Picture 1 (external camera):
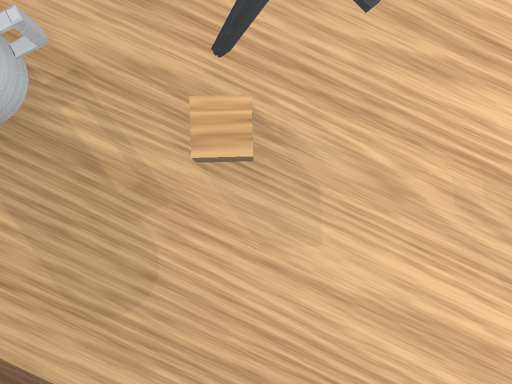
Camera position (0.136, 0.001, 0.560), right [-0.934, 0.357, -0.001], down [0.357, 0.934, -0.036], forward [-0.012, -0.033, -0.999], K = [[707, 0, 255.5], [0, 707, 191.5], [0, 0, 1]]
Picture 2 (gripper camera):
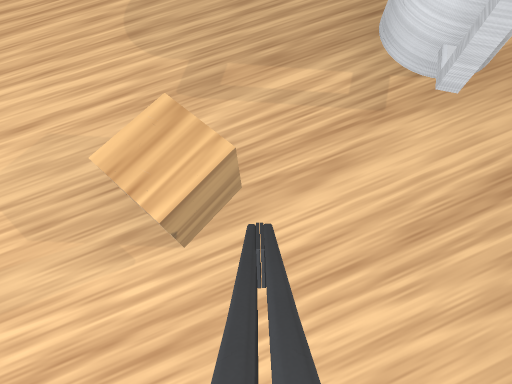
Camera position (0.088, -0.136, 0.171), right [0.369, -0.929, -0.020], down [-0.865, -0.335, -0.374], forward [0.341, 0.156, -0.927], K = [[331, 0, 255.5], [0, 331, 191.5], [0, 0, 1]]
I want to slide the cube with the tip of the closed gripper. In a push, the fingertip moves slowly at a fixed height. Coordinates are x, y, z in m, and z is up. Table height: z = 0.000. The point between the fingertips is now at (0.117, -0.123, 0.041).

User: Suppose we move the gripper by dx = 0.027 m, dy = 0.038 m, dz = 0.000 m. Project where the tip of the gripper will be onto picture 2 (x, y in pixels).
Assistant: (204, 152)

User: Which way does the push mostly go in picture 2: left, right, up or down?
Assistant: up

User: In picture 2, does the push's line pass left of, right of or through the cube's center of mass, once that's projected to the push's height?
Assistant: Right of it

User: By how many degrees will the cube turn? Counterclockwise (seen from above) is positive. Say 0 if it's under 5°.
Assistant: 22
